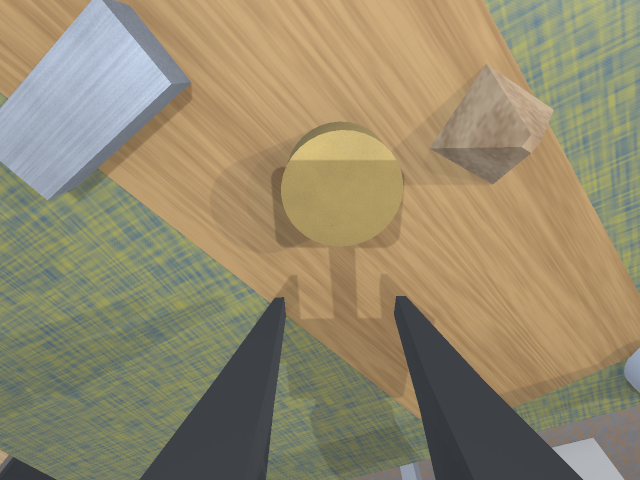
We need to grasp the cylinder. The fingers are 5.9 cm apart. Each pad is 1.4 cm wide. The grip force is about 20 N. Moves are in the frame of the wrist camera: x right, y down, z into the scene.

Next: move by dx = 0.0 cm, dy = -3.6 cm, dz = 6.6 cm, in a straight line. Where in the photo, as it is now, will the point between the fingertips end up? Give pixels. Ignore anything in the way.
(334, 238)

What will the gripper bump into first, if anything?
The table

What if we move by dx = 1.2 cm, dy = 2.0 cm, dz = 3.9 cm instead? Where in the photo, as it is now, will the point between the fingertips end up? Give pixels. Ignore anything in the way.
(354, 323)

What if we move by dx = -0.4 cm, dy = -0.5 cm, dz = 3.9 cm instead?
(329, 285)

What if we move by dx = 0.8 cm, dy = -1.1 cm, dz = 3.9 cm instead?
(347, 276)

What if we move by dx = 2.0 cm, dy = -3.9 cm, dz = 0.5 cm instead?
(374, 232)
